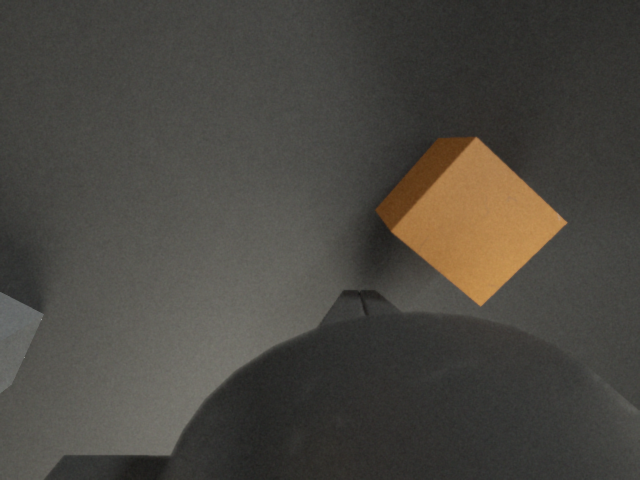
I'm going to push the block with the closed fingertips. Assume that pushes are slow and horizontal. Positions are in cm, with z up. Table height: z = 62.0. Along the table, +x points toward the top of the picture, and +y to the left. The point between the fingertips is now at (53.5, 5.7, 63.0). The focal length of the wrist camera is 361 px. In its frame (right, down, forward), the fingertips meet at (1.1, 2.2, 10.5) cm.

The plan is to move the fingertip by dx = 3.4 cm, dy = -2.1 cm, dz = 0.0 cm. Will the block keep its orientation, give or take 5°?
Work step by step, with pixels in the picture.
The push goes from (358, 315) to (442, 200).
In the picture, it goes mostly up.
The center of mass is at (457, 215).
The push's line passes left of the center of mass.
Pushing up, left of the center of mass, turns it clockwise.
Answer: No
